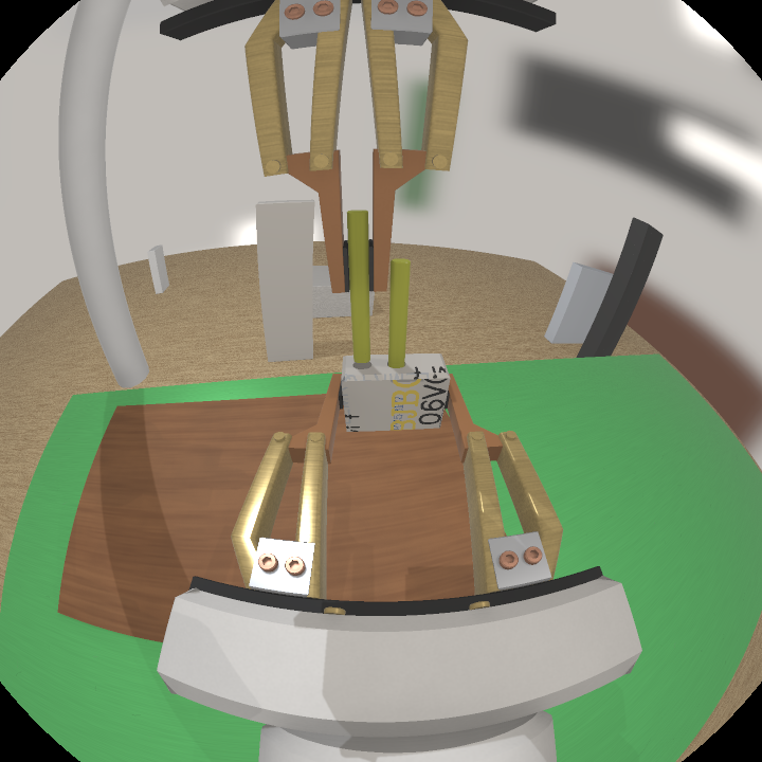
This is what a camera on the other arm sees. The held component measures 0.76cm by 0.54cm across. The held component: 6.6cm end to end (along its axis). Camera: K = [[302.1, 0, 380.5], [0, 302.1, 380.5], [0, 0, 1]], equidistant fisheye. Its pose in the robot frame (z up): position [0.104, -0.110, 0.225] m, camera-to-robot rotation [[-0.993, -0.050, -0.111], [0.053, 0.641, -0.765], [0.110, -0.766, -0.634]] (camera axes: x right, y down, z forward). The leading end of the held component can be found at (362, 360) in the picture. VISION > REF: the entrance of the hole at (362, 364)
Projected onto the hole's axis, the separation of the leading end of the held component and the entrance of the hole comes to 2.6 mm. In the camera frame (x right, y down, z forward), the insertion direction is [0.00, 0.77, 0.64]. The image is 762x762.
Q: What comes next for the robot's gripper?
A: It's lined up and straight, so slide it straight in.
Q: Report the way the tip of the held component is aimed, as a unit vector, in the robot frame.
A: [-0.10, 0.00, -0.99]
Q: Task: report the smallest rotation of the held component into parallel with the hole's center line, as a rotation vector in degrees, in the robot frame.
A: [0, 0, 0]
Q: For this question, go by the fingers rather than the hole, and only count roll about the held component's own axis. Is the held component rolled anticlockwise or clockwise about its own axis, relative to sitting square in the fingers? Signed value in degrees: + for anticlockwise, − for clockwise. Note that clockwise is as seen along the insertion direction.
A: 0
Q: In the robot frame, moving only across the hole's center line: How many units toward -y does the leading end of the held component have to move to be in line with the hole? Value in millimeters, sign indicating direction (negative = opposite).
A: 0
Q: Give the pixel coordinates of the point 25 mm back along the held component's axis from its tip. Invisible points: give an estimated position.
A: (360, 310)
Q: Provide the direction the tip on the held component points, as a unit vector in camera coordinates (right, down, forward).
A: [0.00, 0.77, 0.64]
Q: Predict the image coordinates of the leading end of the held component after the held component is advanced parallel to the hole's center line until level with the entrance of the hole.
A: (362, 364)
